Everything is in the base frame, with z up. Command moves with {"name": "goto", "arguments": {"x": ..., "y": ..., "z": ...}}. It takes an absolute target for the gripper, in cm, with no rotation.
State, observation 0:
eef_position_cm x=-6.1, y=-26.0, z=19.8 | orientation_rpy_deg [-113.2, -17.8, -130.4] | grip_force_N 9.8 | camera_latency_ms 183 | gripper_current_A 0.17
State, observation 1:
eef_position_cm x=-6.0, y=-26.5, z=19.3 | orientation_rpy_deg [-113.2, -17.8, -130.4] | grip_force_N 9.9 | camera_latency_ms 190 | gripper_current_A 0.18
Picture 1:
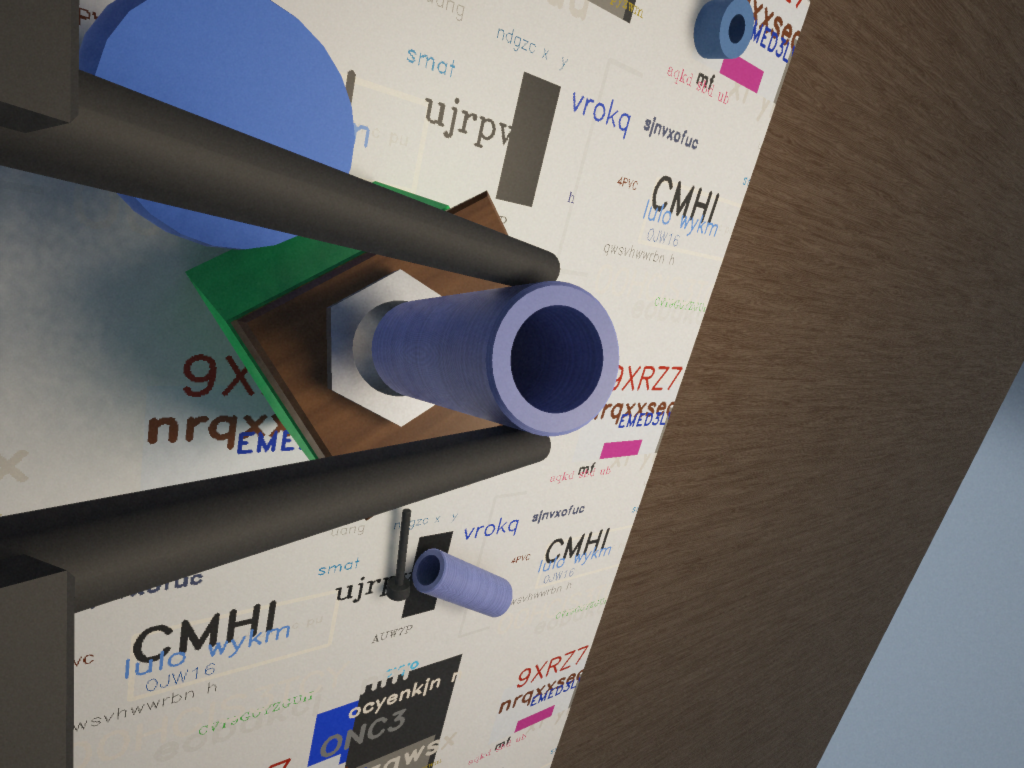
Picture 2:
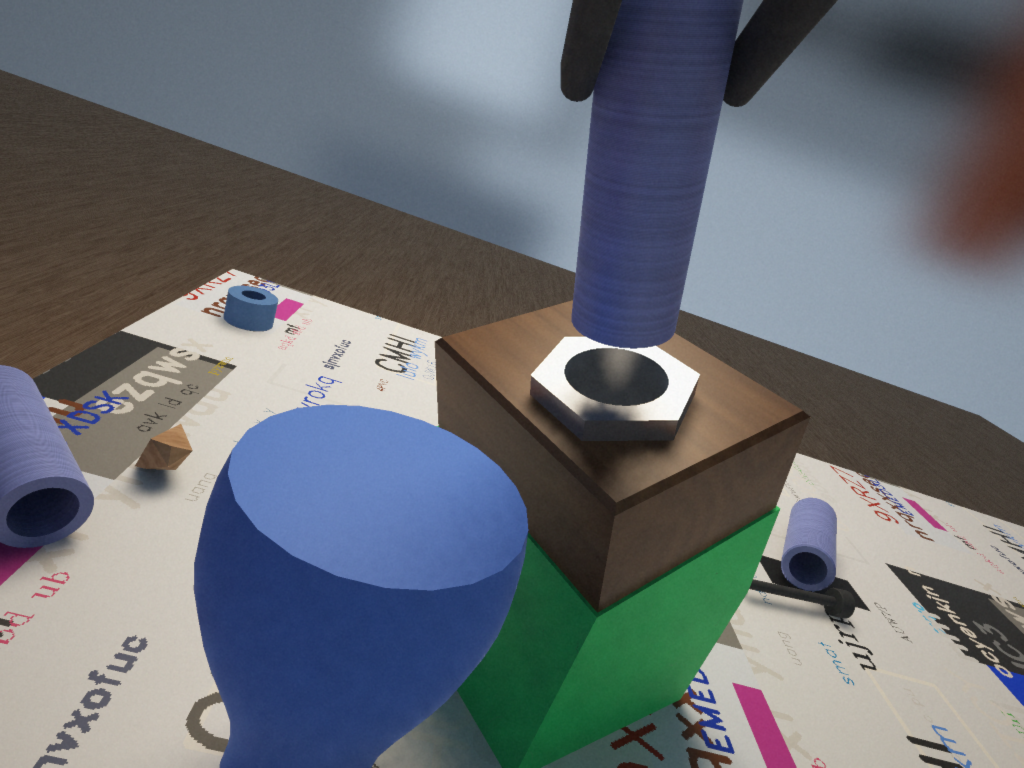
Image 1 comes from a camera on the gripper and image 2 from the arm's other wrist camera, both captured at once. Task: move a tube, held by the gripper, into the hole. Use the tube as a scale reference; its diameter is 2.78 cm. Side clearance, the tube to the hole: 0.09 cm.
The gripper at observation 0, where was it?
x=-6.1, y=-26.0, z=19.8
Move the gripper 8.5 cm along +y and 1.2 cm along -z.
{"name": "goto", "arguments": {"x": -6.0, "y": -18.0, "z": 18.1}}
